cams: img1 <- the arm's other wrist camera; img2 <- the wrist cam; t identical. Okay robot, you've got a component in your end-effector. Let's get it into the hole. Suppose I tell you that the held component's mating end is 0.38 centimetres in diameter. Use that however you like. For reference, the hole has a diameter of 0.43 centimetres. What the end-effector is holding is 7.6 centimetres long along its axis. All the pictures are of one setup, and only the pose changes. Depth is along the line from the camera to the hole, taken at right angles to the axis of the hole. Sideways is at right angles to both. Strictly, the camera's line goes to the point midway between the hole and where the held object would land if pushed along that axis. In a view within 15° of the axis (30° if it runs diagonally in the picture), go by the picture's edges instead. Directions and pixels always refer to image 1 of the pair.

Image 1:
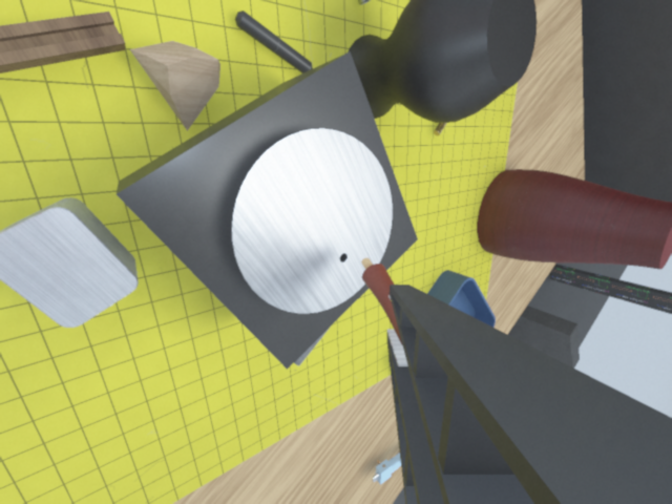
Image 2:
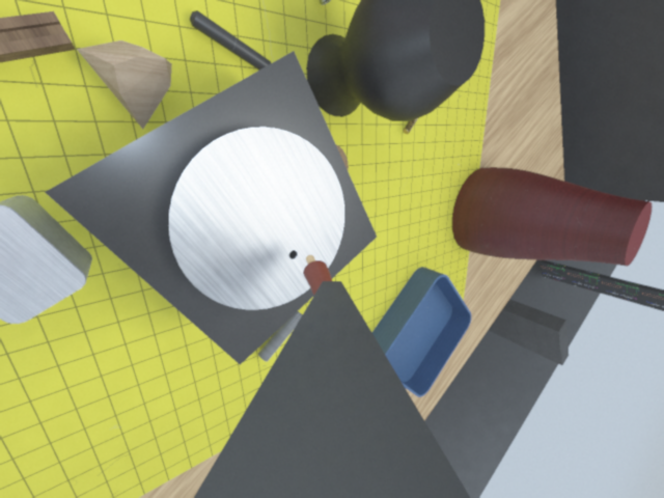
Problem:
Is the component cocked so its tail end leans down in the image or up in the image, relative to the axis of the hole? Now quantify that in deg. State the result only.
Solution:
Down, 24 degrees

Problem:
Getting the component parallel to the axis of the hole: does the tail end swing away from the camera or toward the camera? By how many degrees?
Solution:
Away, 3 degrees

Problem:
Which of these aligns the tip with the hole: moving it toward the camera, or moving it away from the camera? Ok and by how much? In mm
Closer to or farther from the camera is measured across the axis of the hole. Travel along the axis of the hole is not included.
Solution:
Away, 1.5 mm
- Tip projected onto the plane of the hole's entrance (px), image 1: [343, 251]

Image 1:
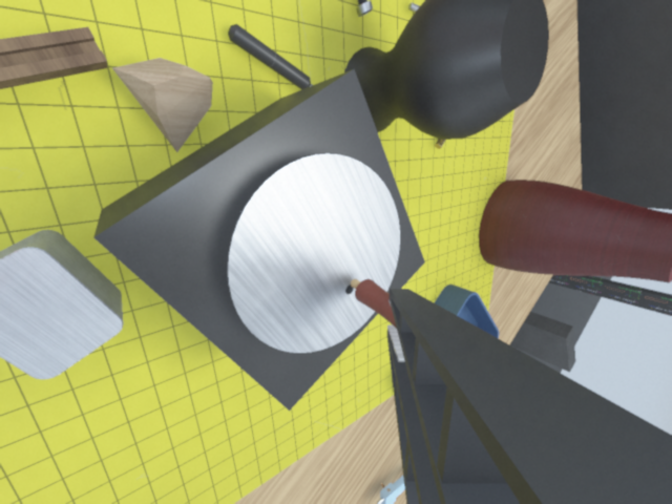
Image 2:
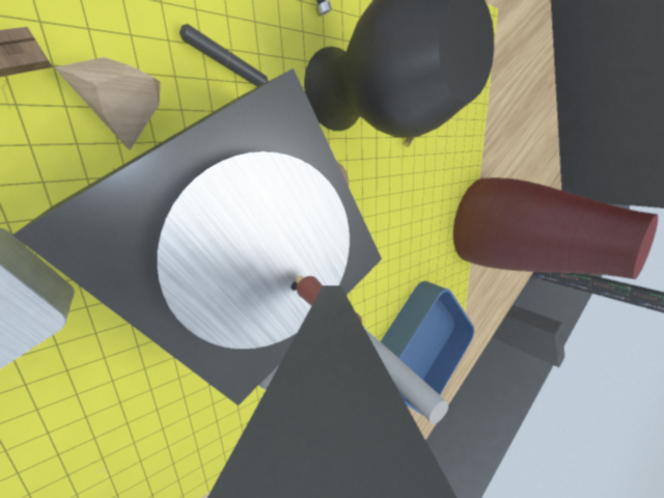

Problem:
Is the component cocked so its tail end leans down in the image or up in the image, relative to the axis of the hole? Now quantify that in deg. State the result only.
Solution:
Down, 6 degrees

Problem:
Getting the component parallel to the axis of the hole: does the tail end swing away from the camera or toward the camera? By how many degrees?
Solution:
Away, 3 degrees

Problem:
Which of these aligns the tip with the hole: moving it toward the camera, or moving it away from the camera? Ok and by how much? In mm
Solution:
Toward, 0.2 mm
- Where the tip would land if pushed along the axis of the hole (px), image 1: [353, 282]

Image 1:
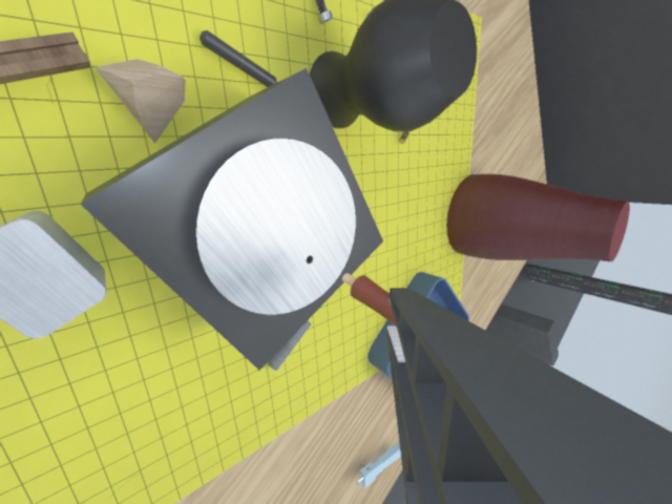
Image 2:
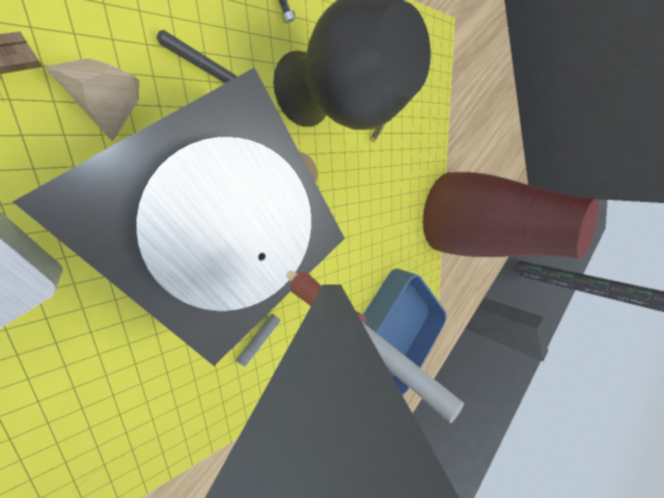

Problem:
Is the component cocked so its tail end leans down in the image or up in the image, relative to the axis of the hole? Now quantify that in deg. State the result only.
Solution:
Down, 9 degrees

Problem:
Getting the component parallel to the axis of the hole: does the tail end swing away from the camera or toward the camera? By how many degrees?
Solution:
Toward, 8 degrees

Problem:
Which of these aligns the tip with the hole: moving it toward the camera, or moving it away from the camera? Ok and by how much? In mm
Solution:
Away, 0.4 mm
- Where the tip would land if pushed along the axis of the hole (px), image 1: [308, 261]

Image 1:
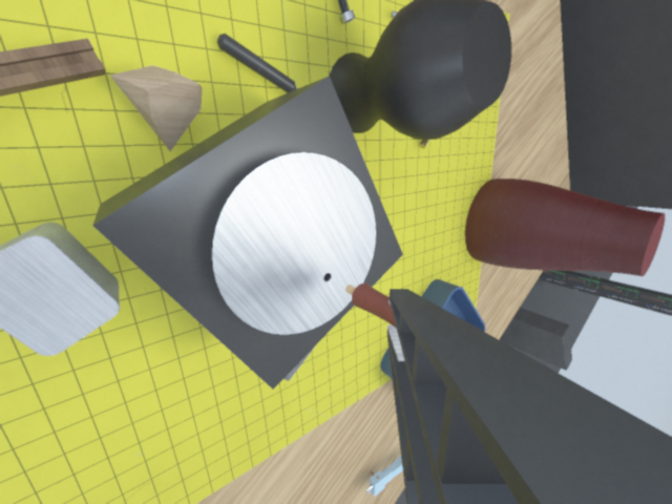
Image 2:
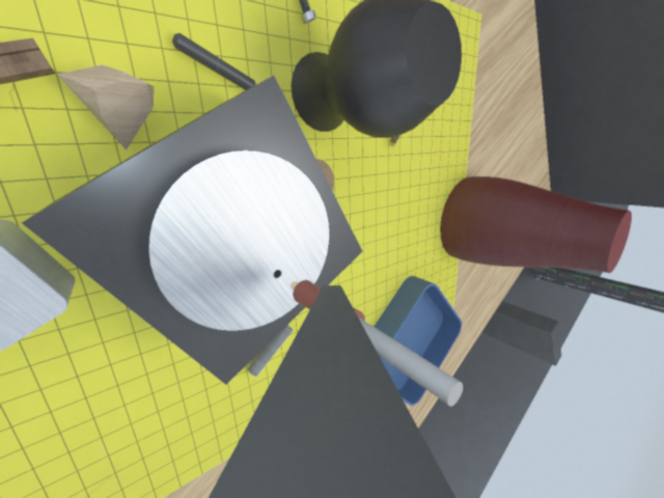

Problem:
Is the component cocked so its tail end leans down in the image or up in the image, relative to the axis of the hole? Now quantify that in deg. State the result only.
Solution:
0 degrees

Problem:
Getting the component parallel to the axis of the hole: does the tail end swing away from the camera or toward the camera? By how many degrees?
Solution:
0 degrees

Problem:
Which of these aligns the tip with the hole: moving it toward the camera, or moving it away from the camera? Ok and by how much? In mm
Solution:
0.0 mm
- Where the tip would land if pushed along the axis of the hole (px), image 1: [327, 277]

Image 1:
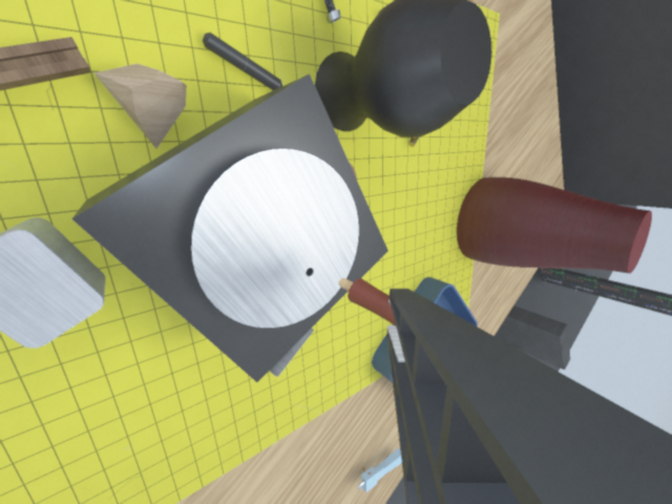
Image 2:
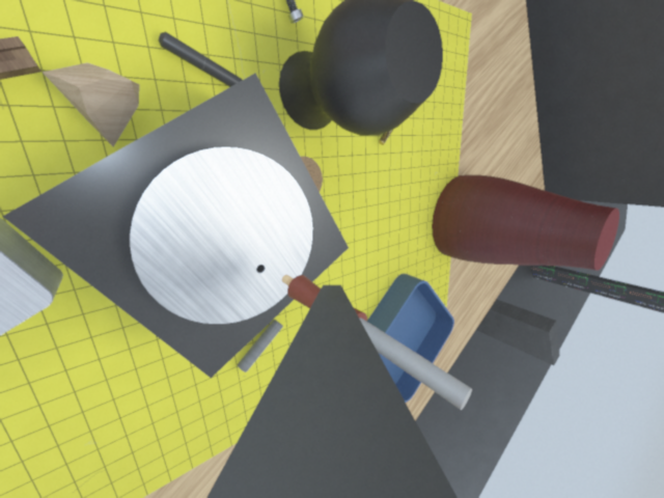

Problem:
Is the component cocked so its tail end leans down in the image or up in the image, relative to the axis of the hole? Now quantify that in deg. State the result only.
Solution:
Down, 1 degree

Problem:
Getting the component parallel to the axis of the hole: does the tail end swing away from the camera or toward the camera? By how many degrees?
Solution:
Toward, 12 degrees
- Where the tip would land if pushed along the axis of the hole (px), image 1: [311, 266]

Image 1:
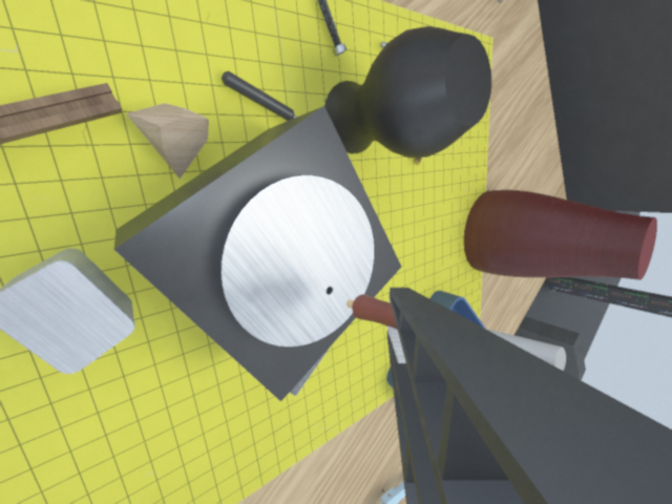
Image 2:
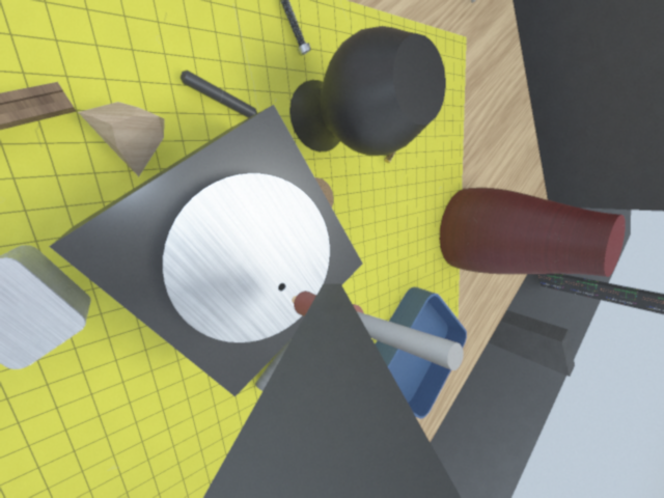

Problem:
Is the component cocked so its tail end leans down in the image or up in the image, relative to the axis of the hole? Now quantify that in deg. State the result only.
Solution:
Up, 7 degrees

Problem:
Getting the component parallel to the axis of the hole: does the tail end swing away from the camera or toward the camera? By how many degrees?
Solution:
Away, 5 degrees

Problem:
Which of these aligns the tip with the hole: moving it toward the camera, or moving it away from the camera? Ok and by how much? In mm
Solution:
Away, 3.4 mm
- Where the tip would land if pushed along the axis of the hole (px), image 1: [323, 290]
